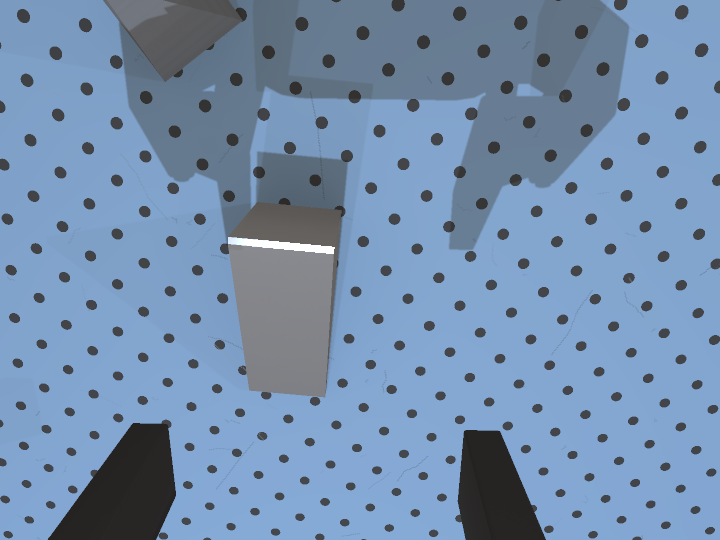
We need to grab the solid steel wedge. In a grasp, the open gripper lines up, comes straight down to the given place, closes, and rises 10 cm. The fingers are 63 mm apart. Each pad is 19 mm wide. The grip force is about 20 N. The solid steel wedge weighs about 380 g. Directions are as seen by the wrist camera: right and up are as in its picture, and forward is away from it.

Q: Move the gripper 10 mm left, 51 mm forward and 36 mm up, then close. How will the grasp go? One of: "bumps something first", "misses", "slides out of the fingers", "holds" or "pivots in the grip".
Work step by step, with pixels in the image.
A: Open fingertips: [193, 287] and [397, 291]
Their height above the table: 27 mm
Way in: clear.
The fingers overlap it by 11 mm from their tips.
Width at the pads: 29 mm
Once gripped, the pads press on it about 5° from head-on.
Weight: about 380 g
Center of mass: [289, 291], 7 mm horizontally from the middle of where it's gripped
The pads can hold that.
Answer: holds

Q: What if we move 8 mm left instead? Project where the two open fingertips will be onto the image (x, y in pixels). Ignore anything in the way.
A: [134, 461] and [422, 467]

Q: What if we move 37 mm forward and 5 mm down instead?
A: [213, 433] and [435, 438]
